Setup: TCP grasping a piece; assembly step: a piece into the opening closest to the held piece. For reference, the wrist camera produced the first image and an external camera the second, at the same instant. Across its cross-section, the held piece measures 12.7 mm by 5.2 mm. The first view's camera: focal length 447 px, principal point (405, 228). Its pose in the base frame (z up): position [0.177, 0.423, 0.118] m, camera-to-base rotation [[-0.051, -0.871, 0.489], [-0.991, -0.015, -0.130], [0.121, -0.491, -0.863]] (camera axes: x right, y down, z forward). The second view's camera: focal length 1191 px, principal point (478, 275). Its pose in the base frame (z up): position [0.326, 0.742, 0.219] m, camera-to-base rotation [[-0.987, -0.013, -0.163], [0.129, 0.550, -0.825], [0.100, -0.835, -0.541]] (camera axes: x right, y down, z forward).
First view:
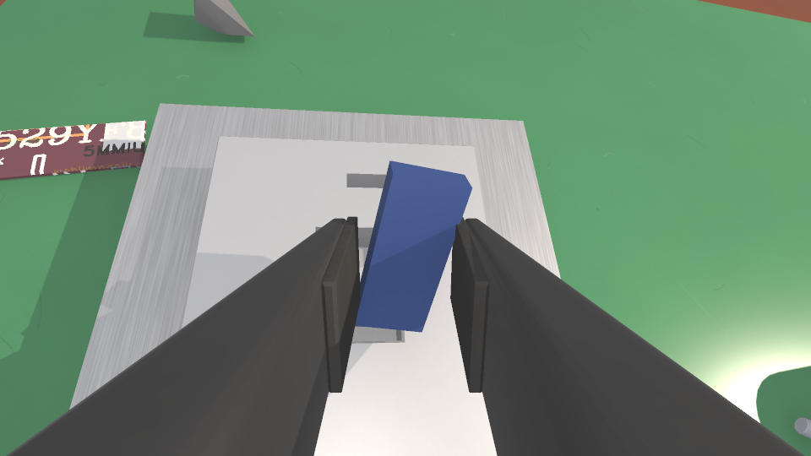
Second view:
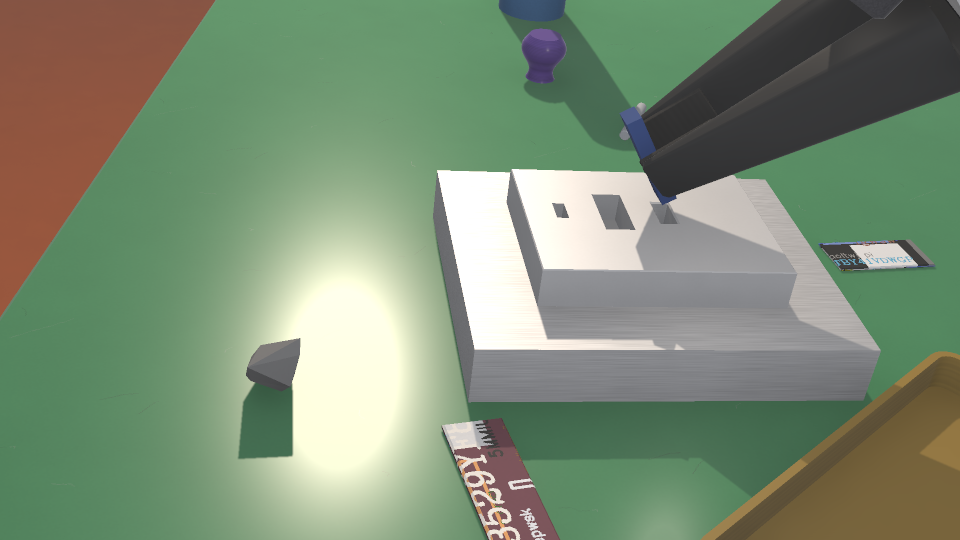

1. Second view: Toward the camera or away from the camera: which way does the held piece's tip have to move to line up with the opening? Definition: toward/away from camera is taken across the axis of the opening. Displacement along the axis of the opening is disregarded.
toward
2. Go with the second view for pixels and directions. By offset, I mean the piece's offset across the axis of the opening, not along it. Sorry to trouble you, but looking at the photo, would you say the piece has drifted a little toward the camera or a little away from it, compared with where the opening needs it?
away
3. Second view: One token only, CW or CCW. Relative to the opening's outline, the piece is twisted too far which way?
CW
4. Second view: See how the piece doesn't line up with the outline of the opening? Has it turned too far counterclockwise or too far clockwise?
clockwise
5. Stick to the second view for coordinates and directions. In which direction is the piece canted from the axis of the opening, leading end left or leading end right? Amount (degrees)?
right, 32°
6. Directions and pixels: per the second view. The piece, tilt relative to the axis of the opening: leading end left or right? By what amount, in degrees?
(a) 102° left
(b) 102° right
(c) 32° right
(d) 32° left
c
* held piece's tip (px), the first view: (387, 319)
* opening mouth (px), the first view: (368, 326)
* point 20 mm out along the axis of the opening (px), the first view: (374, 287)
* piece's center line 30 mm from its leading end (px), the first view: (430, 174)
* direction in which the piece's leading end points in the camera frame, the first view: [-0.24, 0.85, 0.47]
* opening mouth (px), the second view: (664, 212)
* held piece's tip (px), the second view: (665, 194)
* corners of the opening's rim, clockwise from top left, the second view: (651, 202), (667, 202), (678, 223), (661, 223)
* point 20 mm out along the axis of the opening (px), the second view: (676, 158)
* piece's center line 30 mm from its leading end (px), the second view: (630, 115)
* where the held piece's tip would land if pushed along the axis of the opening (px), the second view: (662, 207)
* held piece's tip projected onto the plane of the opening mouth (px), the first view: (385, 327)
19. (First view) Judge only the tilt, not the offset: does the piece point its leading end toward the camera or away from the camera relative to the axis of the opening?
toward
